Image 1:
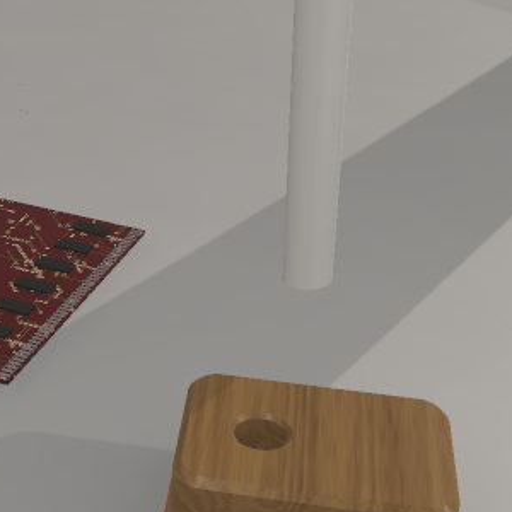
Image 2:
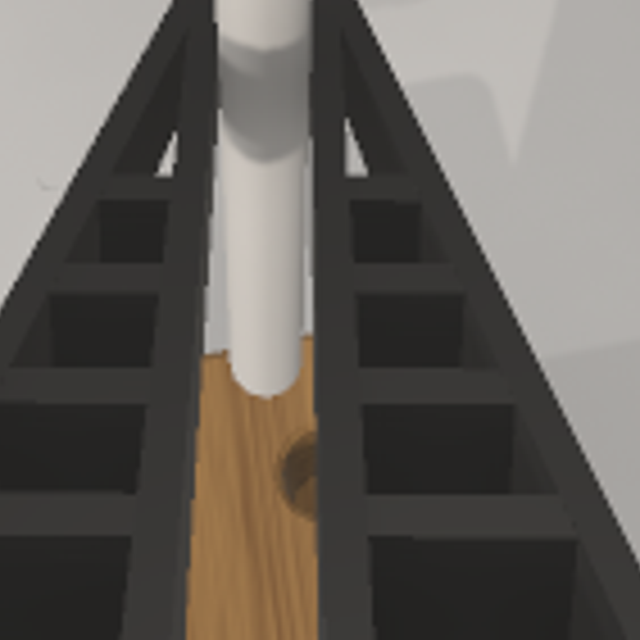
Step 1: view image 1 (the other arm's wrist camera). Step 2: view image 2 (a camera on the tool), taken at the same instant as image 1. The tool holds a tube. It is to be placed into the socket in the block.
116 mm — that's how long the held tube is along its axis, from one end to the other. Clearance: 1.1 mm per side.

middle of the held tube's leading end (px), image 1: (307, 278)
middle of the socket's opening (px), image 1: (261, 430)
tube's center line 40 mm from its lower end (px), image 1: (319, 60)
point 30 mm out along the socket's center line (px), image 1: (280, 307)
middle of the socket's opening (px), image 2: (321, 469)
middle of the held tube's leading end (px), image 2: (266, 358)
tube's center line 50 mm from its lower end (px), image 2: (264, 150)
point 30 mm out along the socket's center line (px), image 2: (302, 377)
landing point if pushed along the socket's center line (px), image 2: (293, 473)
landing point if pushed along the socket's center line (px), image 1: (280, 433)
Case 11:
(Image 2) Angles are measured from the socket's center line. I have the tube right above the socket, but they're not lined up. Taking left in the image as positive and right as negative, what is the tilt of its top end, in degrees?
-6°
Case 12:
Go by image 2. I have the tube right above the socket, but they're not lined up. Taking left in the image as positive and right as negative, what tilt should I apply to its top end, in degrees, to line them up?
6°
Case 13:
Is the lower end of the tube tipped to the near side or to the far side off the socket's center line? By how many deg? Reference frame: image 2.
far side, 2°
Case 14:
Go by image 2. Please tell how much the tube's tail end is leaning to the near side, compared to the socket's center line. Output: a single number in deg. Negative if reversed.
2
